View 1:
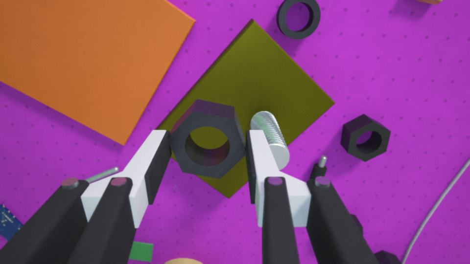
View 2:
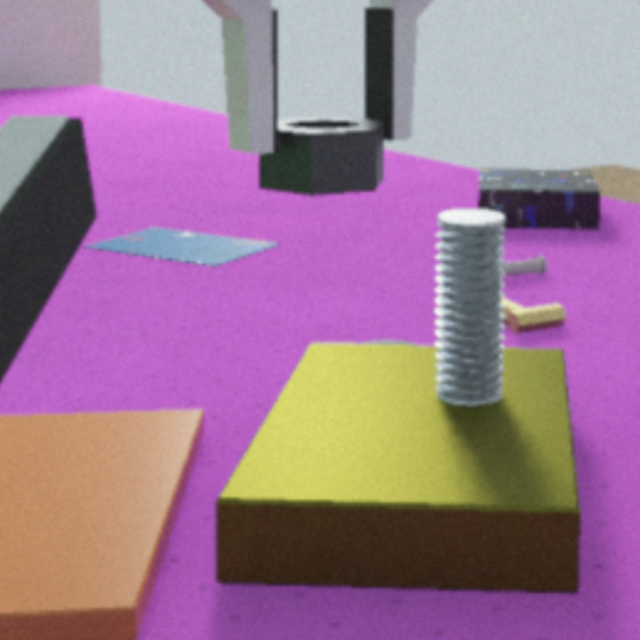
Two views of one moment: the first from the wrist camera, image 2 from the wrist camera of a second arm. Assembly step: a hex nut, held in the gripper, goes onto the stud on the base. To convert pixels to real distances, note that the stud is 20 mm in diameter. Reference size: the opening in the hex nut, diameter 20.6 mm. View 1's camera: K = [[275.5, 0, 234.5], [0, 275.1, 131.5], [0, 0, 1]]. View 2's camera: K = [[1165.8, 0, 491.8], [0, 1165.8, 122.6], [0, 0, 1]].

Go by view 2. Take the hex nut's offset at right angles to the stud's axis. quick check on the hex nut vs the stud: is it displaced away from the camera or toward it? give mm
toward the camera, 3.1 mm
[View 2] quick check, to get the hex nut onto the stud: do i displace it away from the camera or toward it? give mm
away from the camera, 3.1 mm
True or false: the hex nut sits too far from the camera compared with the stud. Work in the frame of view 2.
False
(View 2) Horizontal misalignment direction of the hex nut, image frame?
left
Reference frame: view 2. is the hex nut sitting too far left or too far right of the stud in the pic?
too far left
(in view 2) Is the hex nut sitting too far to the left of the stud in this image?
Yes
